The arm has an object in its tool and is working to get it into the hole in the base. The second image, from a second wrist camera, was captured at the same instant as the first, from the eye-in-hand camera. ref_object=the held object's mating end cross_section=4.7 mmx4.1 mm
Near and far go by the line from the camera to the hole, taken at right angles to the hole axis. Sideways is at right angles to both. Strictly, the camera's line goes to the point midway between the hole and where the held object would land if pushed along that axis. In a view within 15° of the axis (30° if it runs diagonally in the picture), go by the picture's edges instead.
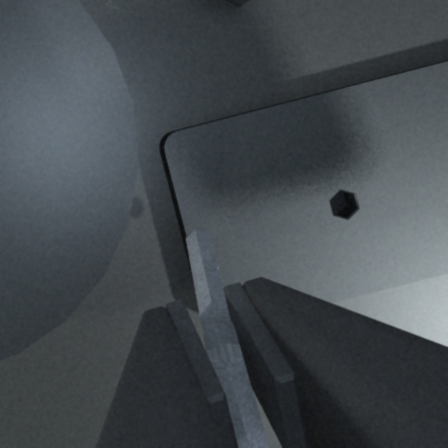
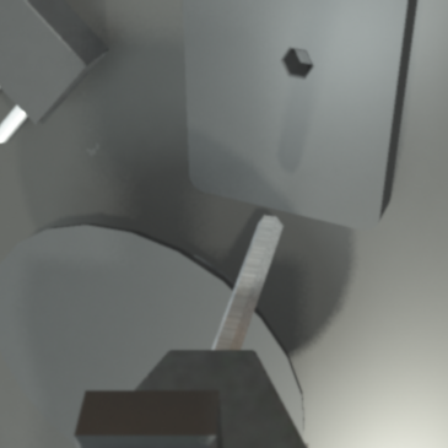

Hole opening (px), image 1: (344, 204)
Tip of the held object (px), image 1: (198, 240)
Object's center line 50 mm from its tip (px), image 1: (229, 376)
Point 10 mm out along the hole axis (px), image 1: (366, 210)
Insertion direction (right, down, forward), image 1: [0.02, -0.02, 1.00]
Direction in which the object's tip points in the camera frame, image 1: [0.13, -0.19, 0.97]
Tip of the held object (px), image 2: (271, 223)
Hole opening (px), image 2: (297, 63)
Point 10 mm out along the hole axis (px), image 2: (275, 87)
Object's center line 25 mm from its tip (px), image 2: (236, 321)
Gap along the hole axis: 6 mm
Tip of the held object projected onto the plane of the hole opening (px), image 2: (283, 206)
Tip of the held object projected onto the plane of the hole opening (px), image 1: (192, 236)
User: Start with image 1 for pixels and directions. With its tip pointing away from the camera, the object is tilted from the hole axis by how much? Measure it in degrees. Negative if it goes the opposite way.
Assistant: 1.8
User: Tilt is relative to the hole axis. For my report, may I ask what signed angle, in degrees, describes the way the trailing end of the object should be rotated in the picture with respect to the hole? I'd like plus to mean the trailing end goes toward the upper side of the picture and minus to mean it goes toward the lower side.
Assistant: +11.7°
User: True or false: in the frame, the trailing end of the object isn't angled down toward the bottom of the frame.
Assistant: False
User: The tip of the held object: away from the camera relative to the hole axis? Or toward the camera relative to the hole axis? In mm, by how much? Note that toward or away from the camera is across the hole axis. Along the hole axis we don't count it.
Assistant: Toward, 24 mm
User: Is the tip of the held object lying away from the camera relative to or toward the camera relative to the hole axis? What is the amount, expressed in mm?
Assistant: Toward, 24 mm
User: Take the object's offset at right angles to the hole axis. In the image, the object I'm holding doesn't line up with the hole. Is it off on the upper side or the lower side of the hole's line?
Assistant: lower
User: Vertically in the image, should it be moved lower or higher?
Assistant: Higher
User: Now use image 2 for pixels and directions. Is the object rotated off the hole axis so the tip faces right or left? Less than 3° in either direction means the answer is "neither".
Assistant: Left
